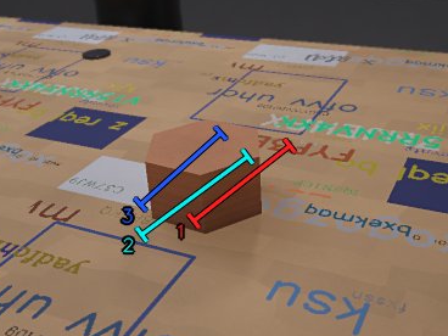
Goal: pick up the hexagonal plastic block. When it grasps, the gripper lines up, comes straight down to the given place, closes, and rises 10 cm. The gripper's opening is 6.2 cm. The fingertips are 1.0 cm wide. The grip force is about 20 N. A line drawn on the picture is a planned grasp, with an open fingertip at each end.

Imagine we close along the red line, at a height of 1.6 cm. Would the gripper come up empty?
Yes
